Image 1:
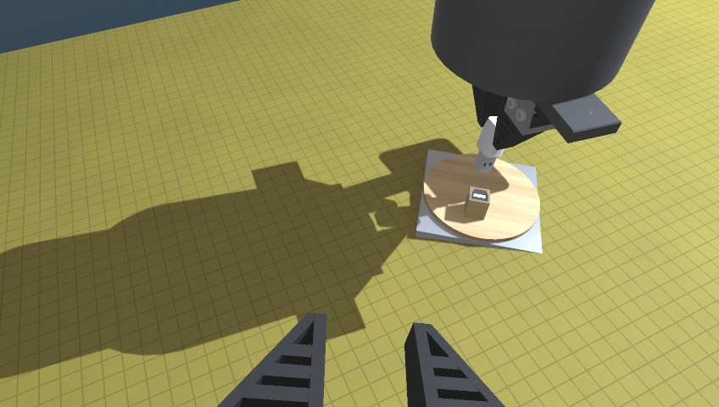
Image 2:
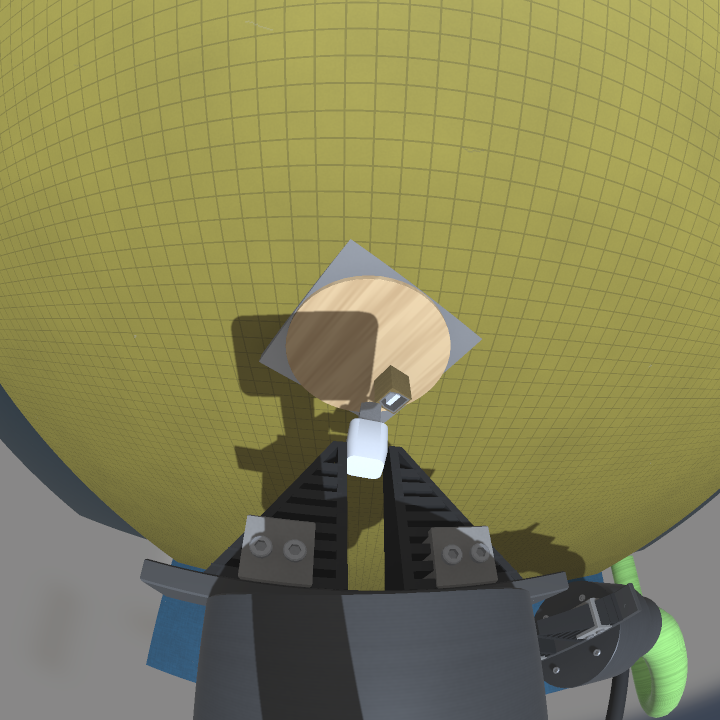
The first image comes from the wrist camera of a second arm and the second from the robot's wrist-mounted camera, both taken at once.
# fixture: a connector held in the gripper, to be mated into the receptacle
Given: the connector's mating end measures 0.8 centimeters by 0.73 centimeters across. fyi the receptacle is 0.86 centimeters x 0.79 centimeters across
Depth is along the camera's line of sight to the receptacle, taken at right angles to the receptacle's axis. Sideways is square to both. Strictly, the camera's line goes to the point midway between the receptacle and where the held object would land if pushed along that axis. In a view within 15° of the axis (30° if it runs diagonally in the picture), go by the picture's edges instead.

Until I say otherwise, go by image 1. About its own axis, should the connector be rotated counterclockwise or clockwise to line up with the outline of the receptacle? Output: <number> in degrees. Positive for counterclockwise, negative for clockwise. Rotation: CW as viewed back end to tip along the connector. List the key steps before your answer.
Across its tip, its midline runs from (474, 169) to (487, 168)
Matched to the receptacle, that would run from (473, 166) to (488, 170)
So it's rolled about 27° counterclockwise
Answer: -27
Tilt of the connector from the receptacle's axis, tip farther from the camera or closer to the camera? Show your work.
Tip at (480, 168)
10 mm back along its center line: (487, 153)
If it were straight, that would be at (485, 155)
The difference has a component of 2.0 px farther from the camera
At about 1.23 px/mm, that's 2.0 / 1.23 = 1.6 mm
Its back end leans asin(1.6 / 10) = 9° that way, so its tip points closer to the camera
Answer: closer
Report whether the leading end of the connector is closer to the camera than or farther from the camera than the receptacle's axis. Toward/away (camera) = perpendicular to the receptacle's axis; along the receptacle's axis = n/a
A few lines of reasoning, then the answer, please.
Image 1: tip at (480, 168), receptacle at (479, 194)
Image 2: tip at (369, 410), receptacle at (393, 401)
Let g be the gap along the axis, d the offset away from image 1's camera, and s the offset to the right in image 1
s ≈ -4.0 mm
In image 1 it looks 13.8 mm out along the axis: 0.71 g + 0.7 d + 0.01 s = 13.8
In image 2 it looks 2.5 mm out along the axis: 0.71 g - 0.58 d - 0.4 s = 2.5
Solving: g = 9.5 mm, d = 10.1 mm
Answer: farther
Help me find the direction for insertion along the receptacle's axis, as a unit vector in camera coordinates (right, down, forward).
[-0.05, 0.66, 0.75]
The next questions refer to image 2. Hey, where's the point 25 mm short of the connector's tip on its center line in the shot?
(365, 456)
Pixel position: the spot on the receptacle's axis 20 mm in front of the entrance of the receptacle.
(396, 440)
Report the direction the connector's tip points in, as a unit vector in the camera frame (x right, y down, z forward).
[0.08, -0.48, 0.87]
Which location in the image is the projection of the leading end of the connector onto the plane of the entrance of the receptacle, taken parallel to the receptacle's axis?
(369, 392)
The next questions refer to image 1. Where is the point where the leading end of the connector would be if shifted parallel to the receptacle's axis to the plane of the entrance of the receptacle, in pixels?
(476, 180)
